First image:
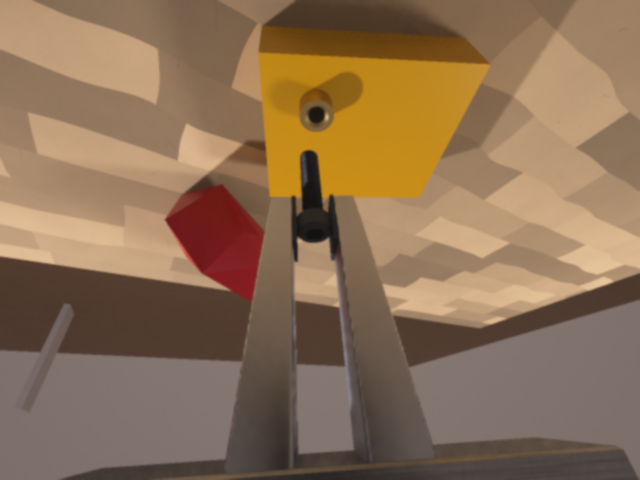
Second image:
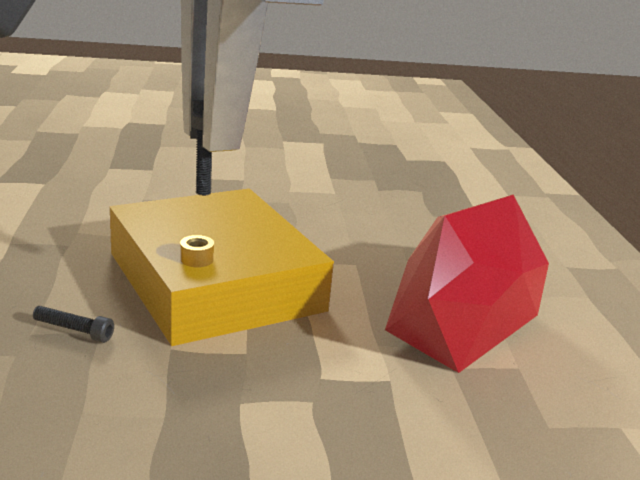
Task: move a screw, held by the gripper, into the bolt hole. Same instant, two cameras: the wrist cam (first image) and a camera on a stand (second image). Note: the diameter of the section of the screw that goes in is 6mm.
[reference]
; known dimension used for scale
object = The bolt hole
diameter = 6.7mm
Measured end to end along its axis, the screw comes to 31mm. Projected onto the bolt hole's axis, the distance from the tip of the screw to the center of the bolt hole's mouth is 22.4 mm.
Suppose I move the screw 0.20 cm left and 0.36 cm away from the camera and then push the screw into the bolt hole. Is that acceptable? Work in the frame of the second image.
Yes. It's already straight, so go ahead.
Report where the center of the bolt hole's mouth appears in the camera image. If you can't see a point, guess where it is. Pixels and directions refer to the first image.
[316, 116]
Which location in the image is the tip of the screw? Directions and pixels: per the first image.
[308, 156]
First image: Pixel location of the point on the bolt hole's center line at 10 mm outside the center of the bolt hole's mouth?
[318, 133]
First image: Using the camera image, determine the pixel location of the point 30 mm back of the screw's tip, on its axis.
[314, 231]
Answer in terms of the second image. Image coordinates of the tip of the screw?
[203, 193]
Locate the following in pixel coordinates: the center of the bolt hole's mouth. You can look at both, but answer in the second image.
[197, 242]
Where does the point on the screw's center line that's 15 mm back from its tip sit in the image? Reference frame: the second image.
[204, 155]
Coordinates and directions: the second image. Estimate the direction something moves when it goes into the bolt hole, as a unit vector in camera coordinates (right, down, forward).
[-0.08, 0.90, 0.43]
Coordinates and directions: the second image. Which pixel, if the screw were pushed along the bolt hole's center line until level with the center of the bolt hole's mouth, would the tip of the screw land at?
[202, 246]
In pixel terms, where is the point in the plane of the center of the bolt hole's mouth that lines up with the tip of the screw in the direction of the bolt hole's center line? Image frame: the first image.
[305, 117]
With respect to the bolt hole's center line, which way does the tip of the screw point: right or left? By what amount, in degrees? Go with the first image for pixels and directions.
0 degrees
